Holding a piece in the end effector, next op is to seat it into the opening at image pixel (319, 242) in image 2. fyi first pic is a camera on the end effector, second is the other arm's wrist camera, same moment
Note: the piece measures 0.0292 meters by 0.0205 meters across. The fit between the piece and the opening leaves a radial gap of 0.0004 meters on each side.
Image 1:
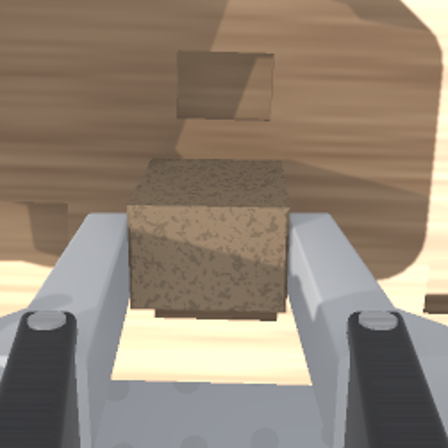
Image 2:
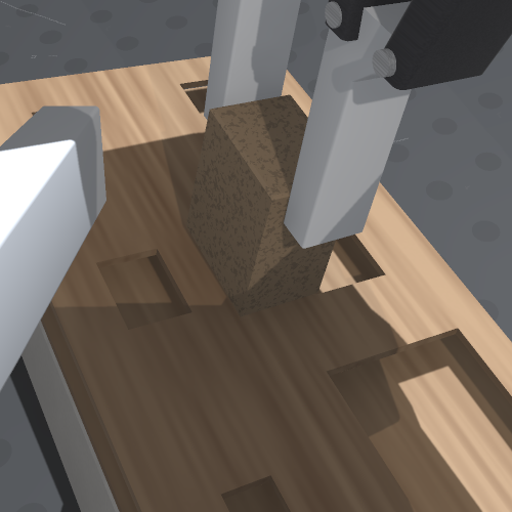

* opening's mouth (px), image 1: [217, 279]
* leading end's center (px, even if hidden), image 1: [216, 201]
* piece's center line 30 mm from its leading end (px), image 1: [209, 246]
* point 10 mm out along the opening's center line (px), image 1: [218, 296]
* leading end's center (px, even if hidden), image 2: [250, 260]
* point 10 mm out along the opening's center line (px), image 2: [326, 213]
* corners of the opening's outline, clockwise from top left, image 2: [254, 212], [326, 195], [385, 274], [310, 295]
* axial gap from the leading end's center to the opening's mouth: 1.0 mm
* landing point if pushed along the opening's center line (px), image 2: [249, 263]
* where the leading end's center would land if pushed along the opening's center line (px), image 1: [216, 200]
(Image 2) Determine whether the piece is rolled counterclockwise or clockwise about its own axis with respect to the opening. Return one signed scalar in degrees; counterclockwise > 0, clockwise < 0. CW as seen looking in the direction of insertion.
2
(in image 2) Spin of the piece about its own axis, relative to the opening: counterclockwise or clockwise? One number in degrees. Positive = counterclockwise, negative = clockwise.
2
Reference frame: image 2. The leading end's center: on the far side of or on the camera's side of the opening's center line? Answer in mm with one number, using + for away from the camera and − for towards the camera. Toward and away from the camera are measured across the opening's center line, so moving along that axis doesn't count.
-12.6
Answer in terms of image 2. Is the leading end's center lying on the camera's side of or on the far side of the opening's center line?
camera's side
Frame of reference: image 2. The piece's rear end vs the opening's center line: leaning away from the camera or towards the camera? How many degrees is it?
towards, 2 deg
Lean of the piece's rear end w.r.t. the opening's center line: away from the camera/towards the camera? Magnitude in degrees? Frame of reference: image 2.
towards, 2 deg
